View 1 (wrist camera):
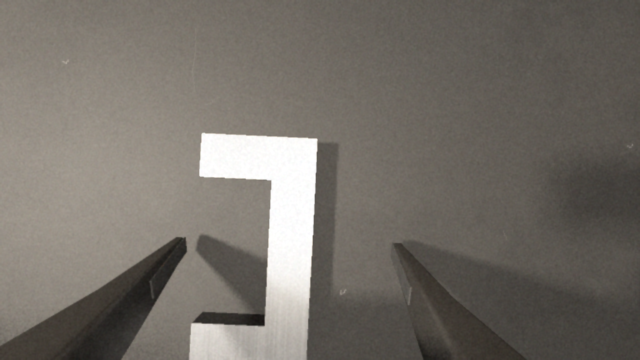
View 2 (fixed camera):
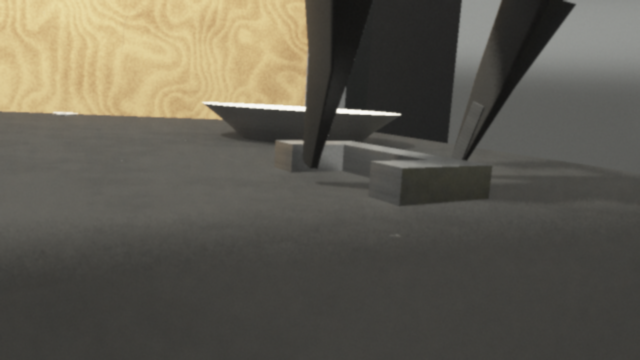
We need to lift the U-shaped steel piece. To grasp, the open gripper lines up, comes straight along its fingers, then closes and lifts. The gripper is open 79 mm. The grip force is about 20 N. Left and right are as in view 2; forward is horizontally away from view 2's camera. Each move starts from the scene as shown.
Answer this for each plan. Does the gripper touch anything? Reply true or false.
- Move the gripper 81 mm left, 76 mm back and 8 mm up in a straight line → true
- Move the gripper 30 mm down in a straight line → true
